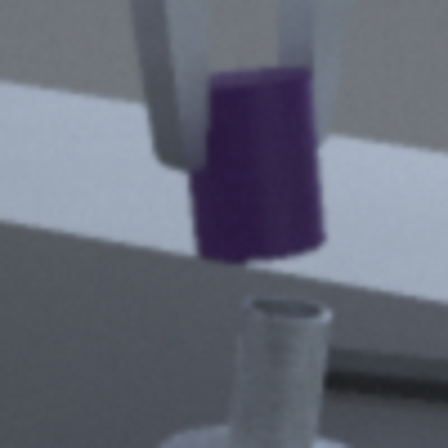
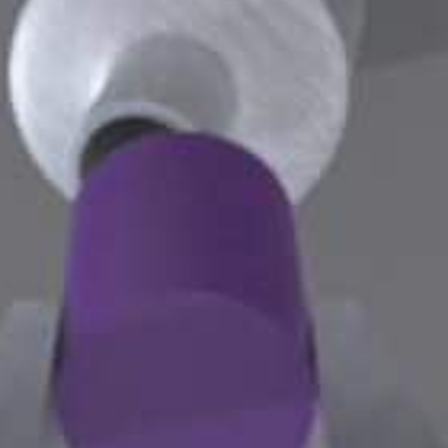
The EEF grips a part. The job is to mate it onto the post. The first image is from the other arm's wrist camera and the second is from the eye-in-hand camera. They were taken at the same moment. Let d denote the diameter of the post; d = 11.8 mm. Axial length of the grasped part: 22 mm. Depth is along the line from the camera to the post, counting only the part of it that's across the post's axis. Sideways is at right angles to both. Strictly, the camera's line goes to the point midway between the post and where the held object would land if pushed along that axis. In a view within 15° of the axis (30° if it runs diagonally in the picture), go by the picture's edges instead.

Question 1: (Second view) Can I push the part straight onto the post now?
Not yet. Swing the part's tail end 10.9 deg left and 4.6 deg toward the camera, pivoting on its leading end. Move the part 0.47 cm left. Then push it straight on.
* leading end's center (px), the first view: [261, 248]
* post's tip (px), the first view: [286, 307]
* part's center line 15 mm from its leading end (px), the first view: [249, 133]
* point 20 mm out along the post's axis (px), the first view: [304, 158]
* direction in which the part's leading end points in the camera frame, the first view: [0.09, 0.97, 0.22]
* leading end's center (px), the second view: [181, 228]
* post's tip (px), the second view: [138, 172]
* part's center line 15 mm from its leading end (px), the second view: [184, 340]
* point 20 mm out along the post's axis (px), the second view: [93, 273]
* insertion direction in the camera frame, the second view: [0.13, -0.27, 0.95]
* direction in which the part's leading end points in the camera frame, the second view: [-0.02, -0.41, 0.91]
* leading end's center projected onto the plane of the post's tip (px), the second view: [195, 189]
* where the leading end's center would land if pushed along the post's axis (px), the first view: [254, 308]

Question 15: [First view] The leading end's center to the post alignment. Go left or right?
right

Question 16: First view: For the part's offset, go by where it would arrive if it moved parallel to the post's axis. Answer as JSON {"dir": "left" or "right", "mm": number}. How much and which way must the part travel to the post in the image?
{"dir": "right", "mm": 4.2}

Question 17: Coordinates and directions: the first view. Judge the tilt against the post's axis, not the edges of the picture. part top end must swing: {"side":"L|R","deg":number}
{"side":"R","deg":11.8}

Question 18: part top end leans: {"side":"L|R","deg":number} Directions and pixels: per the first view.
{"side":"L","deg":11.8}
